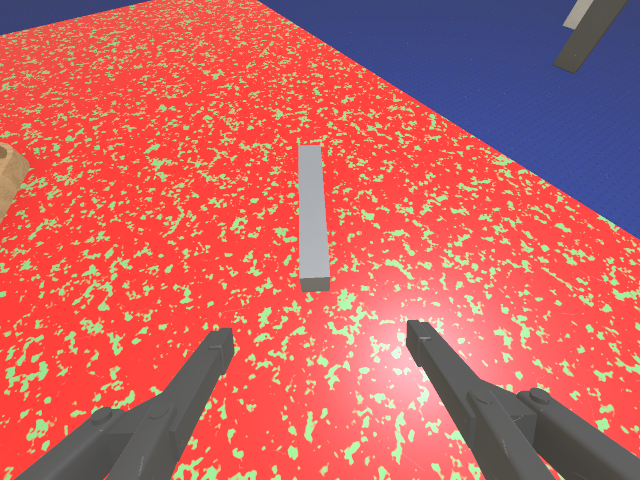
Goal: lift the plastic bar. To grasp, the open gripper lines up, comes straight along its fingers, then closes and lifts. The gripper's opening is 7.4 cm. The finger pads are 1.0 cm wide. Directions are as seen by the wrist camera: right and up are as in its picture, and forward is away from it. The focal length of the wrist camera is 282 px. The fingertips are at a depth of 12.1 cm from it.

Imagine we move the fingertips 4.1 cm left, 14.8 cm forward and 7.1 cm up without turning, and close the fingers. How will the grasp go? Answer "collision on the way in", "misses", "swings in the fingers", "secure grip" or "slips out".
collision on the way in

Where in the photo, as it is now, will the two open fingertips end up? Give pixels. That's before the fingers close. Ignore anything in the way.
(237, 211) and (315, 208)

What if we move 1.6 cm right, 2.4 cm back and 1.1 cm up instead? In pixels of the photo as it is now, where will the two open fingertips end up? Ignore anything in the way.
(259, 334) and (474, 325)

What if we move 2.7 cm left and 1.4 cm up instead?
(171, 307) and (343, 300)

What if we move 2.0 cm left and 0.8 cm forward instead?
(195, 334) and (358, 327)

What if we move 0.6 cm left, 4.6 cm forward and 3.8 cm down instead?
(247, 377) and (372, 371)
